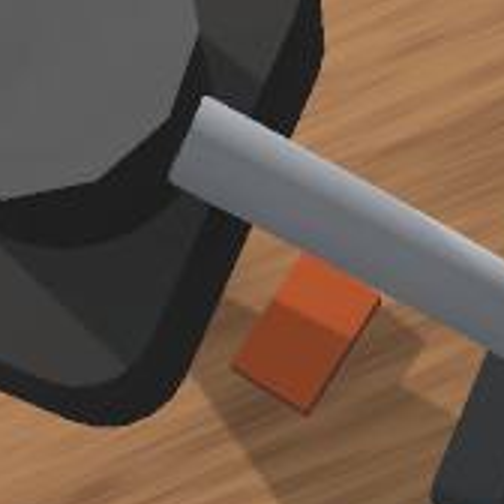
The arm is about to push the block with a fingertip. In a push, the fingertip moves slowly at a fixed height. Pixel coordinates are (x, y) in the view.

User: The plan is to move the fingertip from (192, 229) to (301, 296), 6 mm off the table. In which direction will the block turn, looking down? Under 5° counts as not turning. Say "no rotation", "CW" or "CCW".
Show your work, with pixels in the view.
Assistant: In the view, it goes mostly right.
The center of mass is at (306, 333).
The push's line passes above the center of mass.
Pushing right, above the center of mass, turns it clockwise.
Answer: CW
